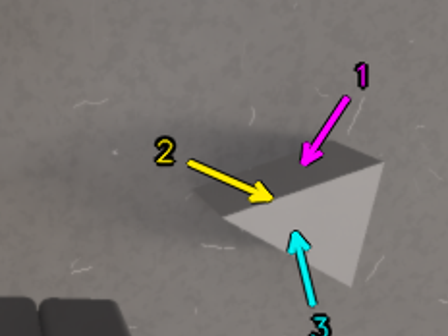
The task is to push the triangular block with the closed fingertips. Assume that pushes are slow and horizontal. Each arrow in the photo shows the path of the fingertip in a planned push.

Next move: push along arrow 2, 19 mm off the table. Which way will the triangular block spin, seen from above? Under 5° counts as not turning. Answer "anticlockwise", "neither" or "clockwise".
anticlockwise
